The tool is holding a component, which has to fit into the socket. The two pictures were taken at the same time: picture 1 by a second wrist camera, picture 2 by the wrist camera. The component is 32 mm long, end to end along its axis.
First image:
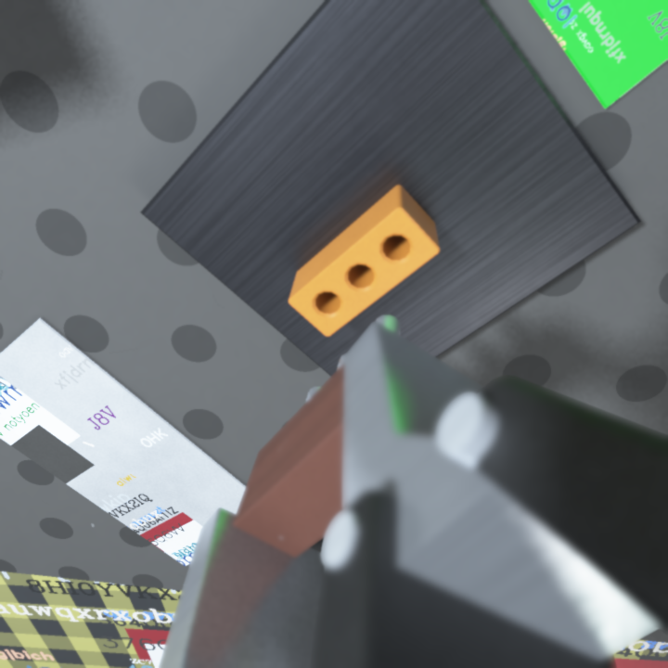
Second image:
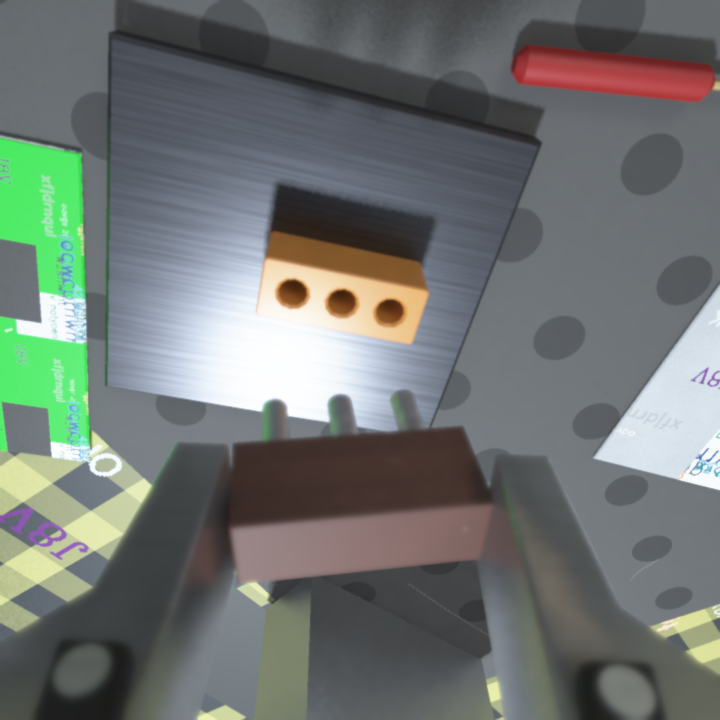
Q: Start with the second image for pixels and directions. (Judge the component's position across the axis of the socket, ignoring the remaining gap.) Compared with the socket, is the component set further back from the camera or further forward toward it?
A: Further back
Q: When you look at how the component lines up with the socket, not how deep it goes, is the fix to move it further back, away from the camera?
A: No
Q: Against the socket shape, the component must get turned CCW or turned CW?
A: CW
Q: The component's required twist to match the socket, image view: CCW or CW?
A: CW
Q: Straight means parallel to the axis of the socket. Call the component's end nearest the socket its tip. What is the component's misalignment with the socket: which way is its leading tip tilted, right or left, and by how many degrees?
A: Left, 6 degrees
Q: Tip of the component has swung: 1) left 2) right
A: 1
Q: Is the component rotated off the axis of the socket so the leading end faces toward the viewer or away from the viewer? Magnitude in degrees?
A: toward, 2°
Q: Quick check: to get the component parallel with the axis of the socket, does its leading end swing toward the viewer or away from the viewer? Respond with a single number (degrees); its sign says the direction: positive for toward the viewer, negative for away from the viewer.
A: -2
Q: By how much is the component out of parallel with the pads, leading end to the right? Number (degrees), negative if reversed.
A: -10
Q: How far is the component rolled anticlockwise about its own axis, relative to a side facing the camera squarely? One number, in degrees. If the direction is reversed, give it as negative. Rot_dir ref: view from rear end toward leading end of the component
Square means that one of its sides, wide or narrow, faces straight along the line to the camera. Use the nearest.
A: -8
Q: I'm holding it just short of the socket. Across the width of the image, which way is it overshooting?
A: To the left.
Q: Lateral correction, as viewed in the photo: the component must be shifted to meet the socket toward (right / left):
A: Right
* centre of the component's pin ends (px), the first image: (351,362)
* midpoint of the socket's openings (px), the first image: (360,277)
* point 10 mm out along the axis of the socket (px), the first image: (359,297)
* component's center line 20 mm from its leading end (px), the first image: (334,438)
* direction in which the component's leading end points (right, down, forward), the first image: [0.17, -0.60, 0.78]
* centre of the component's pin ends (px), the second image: (339,403)
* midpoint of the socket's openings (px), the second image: (342,303)
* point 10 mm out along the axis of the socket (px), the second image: (342,324)
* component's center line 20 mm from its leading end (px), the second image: (353,482)
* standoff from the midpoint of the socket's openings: 38.1 mm
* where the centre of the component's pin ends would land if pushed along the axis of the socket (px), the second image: (338,307)
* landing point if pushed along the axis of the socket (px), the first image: (359,273)
